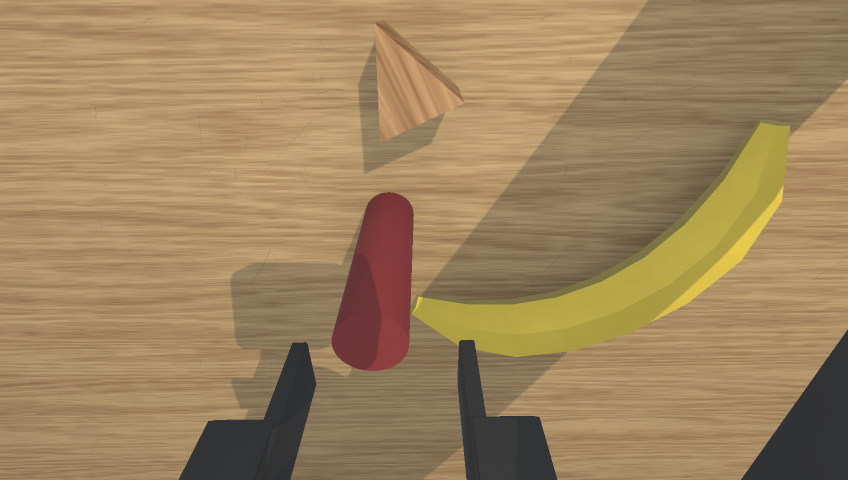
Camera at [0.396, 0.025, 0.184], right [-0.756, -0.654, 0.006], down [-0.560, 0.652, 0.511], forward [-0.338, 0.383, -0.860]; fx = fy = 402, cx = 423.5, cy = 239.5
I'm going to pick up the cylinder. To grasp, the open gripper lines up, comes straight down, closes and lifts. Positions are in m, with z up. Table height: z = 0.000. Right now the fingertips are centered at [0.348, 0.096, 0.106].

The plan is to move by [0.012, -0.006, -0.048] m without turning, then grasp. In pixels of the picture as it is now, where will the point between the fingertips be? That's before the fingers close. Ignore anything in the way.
[379, 235]

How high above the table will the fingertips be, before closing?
0.058 m

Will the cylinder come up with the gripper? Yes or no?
No
